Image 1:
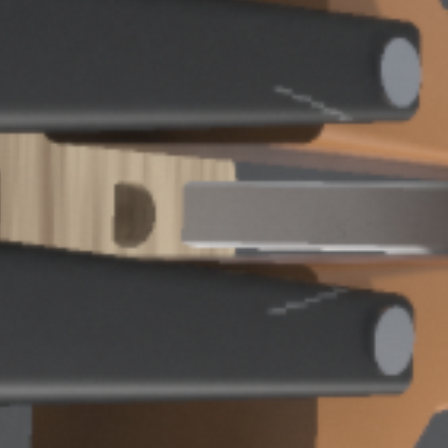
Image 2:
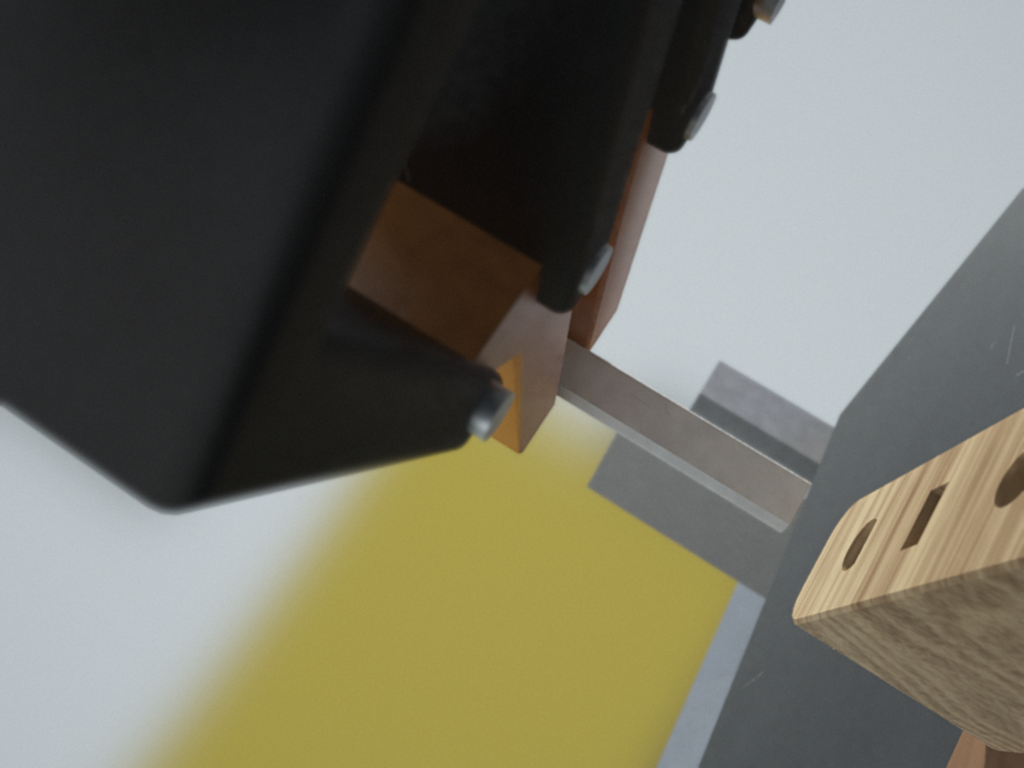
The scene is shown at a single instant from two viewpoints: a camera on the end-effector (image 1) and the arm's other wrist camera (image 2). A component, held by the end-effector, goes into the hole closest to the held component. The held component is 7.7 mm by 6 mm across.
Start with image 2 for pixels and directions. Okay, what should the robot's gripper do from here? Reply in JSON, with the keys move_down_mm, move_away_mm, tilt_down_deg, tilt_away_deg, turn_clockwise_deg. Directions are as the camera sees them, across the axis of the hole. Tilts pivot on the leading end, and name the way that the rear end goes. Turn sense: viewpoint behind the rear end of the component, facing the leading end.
{"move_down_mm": -0.2, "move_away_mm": 0.0, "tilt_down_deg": 0, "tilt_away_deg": 0, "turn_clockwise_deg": 0}
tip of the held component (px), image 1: (196, 213)
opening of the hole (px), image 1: (129, 214)
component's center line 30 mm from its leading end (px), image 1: (425, 217)
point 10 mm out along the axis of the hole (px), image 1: (201, 215)
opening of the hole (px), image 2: (859, 544)
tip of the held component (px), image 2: (795, 507)
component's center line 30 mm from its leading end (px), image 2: (601, 389)
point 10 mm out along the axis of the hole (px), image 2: (791, 503)
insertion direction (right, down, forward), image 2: [0.84, 0.52, -0.16]
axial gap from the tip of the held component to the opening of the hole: 9.2 mm
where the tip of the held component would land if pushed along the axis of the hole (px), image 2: (858, 546)
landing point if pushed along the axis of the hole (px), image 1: (130, 212)
